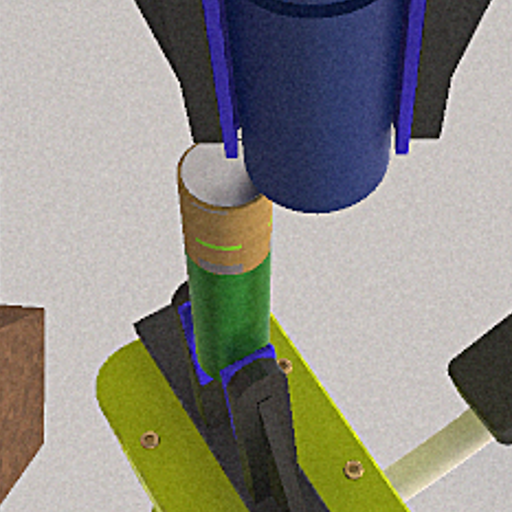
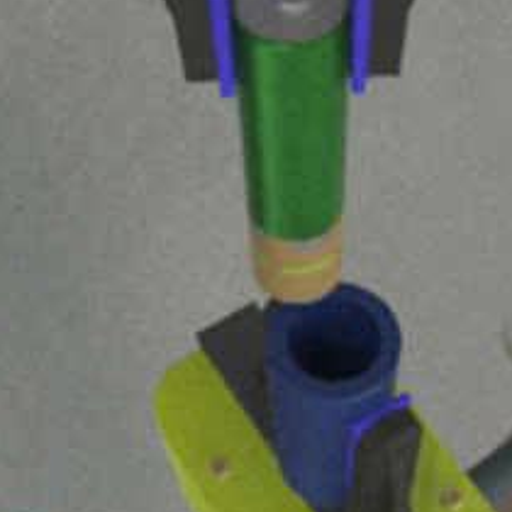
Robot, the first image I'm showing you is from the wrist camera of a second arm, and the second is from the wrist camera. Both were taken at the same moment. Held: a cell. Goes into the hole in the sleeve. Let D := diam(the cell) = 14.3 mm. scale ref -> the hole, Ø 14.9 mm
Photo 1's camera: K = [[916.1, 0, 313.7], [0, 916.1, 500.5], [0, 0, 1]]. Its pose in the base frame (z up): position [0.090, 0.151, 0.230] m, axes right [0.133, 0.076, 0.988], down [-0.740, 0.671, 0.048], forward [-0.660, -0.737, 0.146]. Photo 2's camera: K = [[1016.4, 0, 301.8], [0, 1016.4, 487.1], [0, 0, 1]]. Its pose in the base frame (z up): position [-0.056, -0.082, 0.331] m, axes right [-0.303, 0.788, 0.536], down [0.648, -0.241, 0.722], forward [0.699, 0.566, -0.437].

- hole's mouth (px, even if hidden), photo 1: [316, 154]
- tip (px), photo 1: [225, 171]
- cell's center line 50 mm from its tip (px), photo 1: [232, 353]
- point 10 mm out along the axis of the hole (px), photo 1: [317, 199]
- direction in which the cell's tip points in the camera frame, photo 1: [0.06, -0.39, -0.92]
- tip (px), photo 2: [297, 267]
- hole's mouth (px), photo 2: [334, 339]
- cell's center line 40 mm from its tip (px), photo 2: [292, 69]
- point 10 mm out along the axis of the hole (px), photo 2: [335, 307]
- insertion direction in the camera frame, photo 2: [0.01, 0.33, 0.94]
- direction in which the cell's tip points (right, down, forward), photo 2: [0.01, 0.41, 0.91]
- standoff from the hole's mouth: 1 mm
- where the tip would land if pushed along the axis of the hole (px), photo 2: [297, 270]
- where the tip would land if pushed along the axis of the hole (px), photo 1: [224, 166]
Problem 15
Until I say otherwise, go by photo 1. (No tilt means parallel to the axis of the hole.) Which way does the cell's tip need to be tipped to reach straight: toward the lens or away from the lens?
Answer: Toward the lens, by 2°.
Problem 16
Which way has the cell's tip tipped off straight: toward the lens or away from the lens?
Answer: Away from the lens, by 2°.
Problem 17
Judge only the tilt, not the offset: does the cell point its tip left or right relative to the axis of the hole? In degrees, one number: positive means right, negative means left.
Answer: 4
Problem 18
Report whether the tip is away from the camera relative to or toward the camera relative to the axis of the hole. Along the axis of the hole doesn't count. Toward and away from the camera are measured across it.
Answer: toward
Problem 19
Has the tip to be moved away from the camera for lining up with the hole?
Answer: yes
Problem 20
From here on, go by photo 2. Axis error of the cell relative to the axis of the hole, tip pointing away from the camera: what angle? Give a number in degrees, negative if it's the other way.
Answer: -5
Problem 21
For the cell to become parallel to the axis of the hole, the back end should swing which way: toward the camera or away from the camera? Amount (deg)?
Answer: toward, 5 deg
